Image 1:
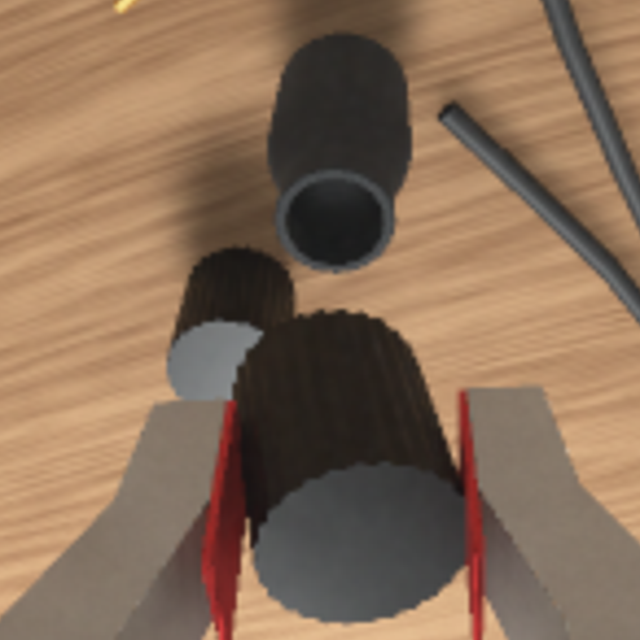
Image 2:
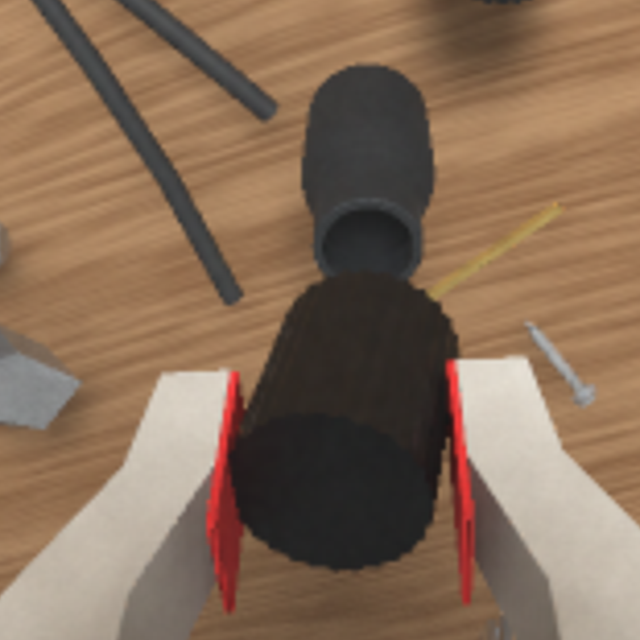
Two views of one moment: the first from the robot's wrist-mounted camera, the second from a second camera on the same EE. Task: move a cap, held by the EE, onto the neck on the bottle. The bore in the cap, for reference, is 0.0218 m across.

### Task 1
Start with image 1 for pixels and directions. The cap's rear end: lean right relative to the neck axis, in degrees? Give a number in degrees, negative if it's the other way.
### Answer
+10

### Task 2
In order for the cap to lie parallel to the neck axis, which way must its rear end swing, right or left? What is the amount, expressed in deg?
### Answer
Left, 10°

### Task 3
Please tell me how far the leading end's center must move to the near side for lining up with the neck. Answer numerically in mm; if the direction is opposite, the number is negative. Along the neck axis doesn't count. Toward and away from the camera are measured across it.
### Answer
+6

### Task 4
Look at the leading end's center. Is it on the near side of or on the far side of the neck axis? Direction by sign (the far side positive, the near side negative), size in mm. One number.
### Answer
+6
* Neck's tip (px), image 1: (335, 222)
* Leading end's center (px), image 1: (327, 389)
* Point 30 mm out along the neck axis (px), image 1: (329, 320)
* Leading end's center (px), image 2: (370, 348)
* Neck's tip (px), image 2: (368, 248)
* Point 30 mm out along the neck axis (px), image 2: (368, 344)
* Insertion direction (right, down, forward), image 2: [-0.02, -0.62, 0.78]
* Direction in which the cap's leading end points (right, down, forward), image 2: [0.15, -0.61, 0.78]
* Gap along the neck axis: 39 mm
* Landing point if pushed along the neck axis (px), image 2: (369, 220)
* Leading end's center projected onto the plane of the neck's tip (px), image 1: (334, 252)

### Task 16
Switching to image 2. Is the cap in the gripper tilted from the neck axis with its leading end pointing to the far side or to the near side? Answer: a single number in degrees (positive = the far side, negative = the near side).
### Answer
0
